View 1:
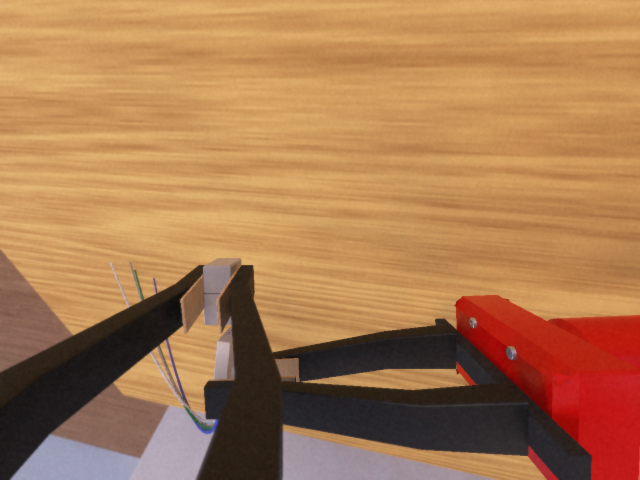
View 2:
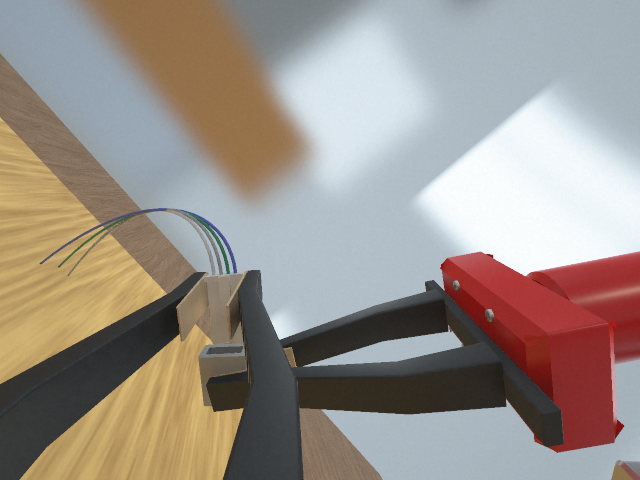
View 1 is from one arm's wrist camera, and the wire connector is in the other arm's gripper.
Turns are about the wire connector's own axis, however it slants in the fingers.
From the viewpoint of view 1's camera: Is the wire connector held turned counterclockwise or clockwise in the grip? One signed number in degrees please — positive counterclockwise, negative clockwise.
-5

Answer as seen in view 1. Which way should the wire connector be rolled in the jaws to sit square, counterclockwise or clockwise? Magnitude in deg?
5 degrees counterclockwise
